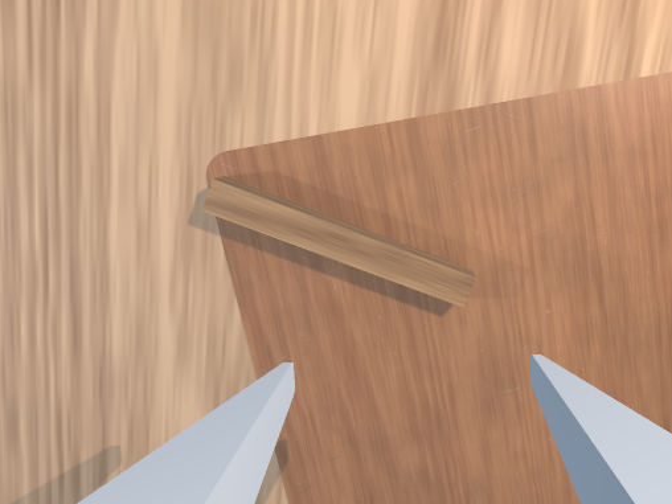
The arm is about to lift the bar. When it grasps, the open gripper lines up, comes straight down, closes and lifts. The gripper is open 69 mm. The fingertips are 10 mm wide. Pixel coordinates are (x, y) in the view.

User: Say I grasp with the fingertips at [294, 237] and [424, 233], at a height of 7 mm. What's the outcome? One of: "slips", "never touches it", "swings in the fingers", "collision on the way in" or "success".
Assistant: collision on the way in
